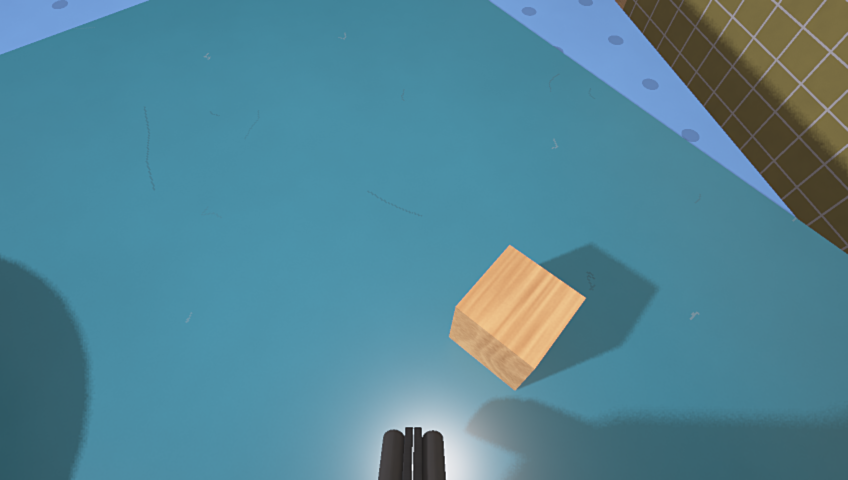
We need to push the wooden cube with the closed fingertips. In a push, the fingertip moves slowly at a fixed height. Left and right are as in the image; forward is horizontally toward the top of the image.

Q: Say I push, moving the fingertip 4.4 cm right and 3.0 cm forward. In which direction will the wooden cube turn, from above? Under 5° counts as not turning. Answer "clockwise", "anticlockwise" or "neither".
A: anticlockwise
